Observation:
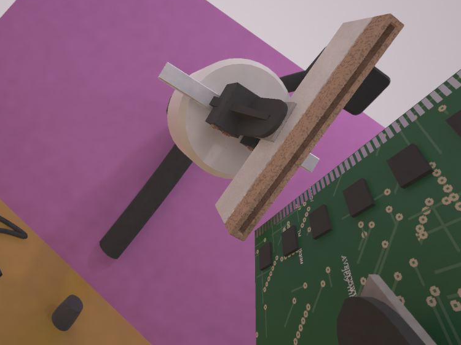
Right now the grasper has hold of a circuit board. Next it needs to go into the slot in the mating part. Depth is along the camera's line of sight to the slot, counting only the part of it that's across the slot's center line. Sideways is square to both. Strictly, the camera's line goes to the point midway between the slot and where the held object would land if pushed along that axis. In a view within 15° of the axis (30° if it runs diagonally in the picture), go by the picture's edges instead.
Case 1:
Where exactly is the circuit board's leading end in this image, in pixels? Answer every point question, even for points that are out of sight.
(343, 163)
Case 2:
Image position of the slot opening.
(311, 136)
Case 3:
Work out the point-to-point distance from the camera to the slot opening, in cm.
11.8 cm
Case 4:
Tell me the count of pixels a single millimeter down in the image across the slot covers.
2.6
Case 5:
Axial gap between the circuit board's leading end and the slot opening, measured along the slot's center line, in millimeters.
25.0 mm
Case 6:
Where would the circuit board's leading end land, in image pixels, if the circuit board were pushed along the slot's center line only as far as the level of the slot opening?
(296, 139)
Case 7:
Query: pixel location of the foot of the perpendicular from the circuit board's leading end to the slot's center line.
(363, 159)
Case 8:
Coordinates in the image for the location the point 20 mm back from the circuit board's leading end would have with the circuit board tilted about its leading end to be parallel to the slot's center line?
(408, 196)
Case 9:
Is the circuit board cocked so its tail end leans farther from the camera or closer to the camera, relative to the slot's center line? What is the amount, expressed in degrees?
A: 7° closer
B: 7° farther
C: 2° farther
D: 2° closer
A
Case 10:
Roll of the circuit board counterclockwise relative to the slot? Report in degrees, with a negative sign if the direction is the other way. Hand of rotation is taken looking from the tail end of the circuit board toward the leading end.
11
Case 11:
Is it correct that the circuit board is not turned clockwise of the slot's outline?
Yes
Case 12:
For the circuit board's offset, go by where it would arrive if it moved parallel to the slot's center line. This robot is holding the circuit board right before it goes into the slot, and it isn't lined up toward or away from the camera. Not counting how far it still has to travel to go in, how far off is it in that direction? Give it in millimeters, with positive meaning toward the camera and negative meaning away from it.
+5.2 mm
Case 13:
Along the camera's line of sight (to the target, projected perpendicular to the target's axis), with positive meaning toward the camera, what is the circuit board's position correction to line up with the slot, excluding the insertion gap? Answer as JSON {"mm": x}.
{"mm": -5.2}
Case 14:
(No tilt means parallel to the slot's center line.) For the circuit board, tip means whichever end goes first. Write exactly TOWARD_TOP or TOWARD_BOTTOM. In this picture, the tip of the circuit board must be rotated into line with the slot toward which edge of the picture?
TOWARD_BOTTOM
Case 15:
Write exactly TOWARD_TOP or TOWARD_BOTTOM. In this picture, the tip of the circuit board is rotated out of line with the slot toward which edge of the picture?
TOWARD_TOP
